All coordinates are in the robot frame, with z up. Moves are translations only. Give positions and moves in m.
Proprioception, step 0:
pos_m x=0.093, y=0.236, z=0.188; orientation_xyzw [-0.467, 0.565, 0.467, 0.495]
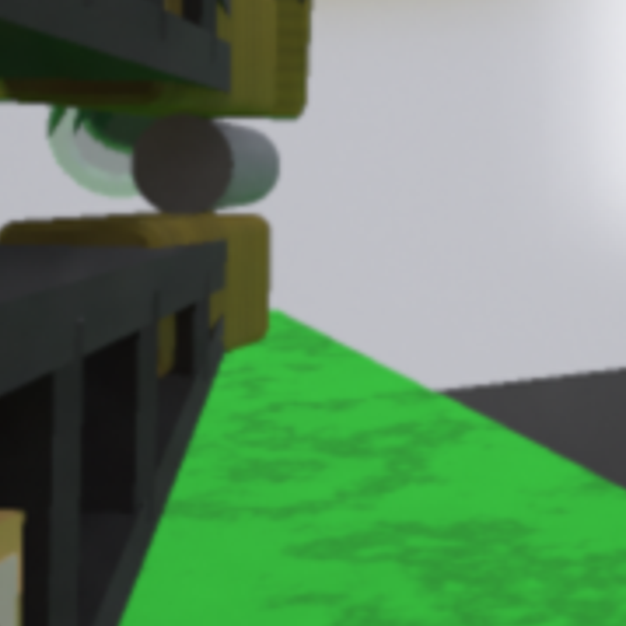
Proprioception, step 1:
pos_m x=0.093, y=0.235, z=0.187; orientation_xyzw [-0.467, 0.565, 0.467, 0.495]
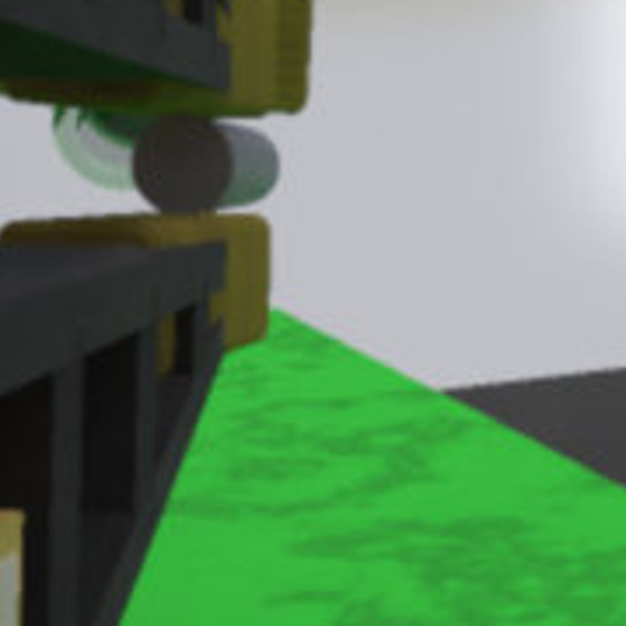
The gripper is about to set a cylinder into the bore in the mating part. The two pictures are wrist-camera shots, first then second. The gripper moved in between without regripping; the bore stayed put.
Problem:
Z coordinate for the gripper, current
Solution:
0.187
